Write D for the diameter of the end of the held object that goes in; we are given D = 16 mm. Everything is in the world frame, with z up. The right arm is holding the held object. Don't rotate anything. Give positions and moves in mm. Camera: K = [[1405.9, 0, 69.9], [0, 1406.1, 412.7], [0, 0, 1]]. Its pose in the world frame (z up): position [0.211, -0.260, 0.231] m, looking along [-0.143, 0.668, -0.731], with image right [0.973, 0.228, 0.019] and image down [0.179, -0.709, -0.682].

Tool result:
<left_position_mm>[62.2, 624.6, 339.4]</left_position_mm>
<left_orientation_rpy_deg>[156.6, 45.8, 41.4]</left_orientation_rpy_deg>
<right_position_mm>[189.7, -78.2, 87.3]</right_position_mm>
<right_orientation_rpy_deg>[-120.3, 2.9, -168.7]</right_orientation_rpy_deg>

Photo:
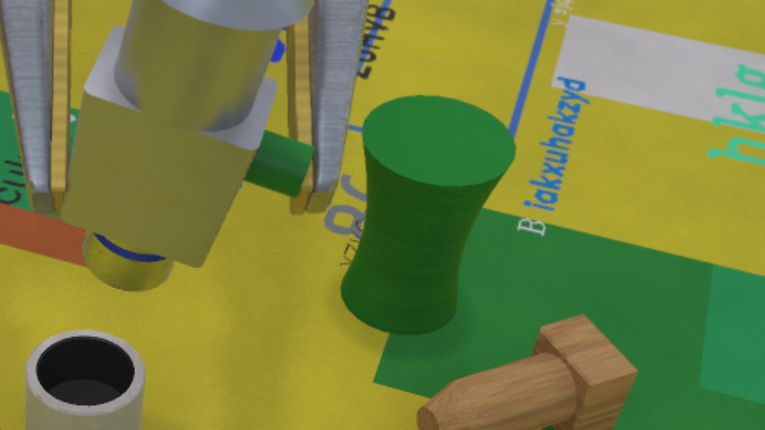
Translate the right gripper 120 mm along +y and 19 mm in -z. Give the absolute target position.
[189.7, 41.8, 68.3]
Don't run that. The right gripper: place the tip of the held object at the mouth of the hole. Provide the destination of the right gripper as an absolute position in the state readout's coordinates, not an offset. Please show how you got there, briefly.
Now at [189.7, -78.2, 87.3]
Move by [-5.7, -4.3, -24.0]
x: 189.7 - 5.7 = 184.0
y: -78.2 - 4.3 = -82.5
z: 87.3 - 24.0 = 63.3
Final answer: [184.0, -82.5, 63.3]
